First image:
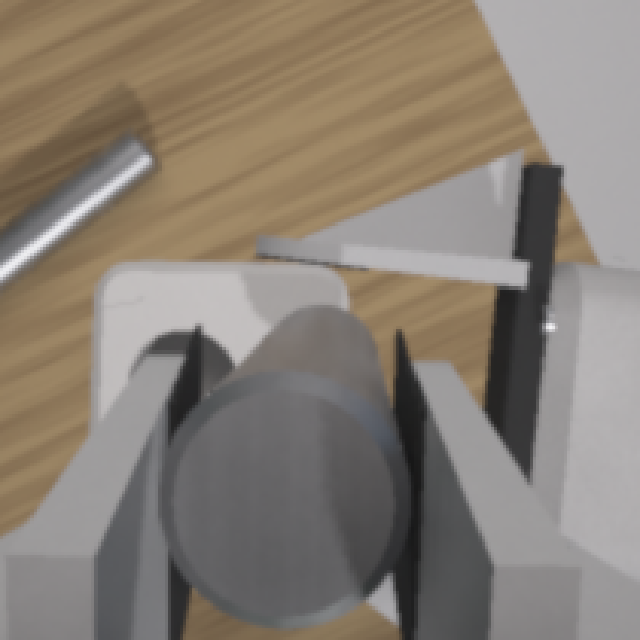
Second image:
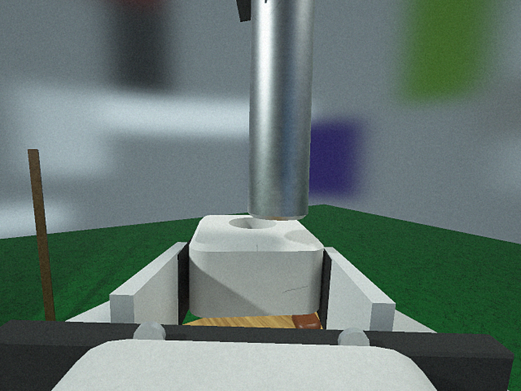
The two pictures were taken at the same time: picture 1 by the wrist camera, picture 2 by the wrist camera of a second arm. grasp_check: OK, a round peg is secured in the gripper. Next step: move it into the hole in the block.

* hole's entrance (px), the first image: (182, 386)
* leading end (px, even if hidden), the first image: (321, 360)
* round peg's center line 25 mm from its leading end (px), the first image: (316, 381)
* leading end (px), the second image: (277, 216)
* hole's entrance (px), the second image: (252, 222)
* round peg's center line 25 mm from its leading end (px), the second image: (279, 132)
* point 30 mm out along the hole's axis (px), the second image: (255, 144)
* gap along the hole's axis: 8 mm
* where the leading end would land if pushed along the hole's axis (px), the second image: (276, 240)
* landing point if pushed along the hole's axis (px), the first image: (319, 355)
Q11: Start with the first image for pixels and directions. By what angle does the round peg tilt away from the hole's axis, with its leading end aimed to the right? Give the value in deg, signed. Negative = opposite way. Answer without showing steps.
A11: 4
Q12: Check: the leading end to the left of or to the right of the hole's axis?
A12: right
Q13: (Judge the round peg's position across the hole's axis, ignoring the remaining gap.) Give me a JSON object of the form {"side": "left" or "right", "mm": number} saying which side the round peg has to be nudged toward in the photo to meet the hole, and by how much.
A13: {"side": "left", "mm": 23}
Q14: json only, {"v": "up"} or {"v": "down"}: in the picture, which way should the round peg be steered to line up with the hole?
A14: {"v": "down"}
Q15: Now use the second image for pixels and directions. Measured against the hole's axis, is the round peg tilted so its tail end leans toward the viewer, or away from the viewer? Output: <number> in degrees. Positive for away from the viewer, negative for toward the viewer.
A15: 4
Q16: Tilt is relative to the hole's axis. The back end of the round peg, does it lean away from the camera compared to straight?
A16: Yes
